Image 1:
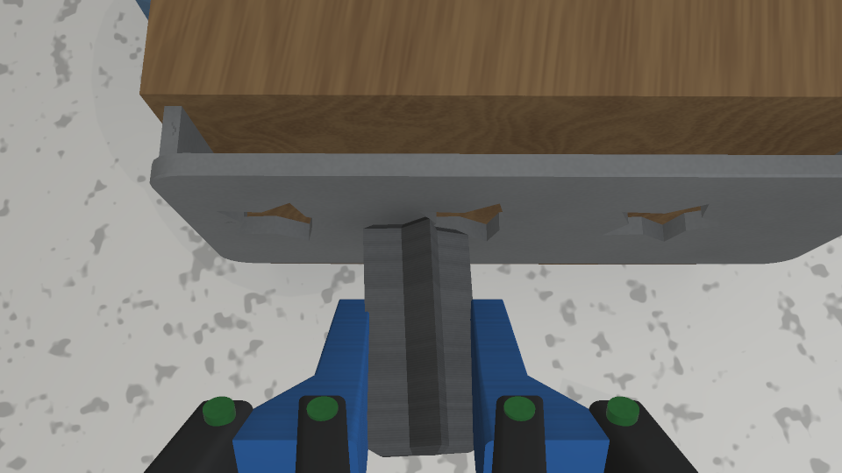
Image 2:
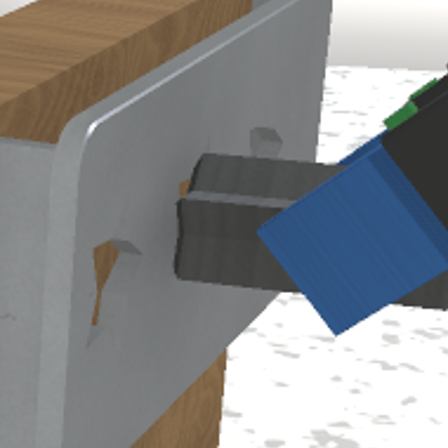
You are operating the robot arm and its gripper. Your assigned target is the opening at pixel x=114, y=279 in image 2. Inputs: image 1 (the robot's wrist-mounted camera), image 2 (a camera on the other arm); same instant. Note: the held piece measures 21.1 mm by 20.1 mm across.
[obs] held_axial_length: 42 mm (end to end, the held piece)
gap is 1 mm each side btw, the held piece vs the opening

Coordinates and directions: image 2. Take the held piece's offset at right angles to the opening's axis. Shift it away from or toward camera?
Toward
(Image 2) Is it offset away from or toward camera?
Away
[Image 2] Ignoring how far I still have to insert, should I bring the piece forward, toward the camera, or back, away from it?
I should bring it forward.
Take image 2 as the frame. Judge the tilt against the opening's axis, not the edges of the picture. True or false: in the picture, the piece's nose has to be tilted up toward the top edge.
True
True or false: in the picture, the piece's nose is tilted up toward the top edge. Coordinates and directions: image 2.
False
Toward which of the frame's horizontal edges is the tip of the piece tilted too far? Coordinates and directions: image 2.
Toward the bottom edge
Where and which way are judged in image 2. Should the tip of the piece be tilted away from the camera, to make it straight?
Yes
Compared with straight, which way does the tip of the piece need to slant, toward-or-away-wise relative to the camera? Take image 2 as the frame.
Away from the camera
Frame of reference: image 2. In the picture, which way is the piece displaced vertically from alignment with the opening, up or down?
Up
